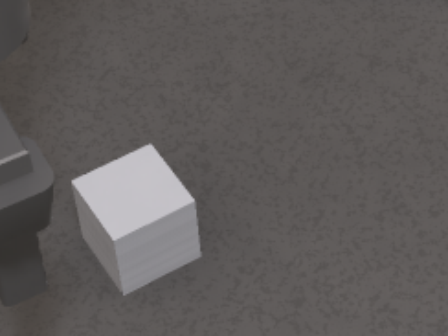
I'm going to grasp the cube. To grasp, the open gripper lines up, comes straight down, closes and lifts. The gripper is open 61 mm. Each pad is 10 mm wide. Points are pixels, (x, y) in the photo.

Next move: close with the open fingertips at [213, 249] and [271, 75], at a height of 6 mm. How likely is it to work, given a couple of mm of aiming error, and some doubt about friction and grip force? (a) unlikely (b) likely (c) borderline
a
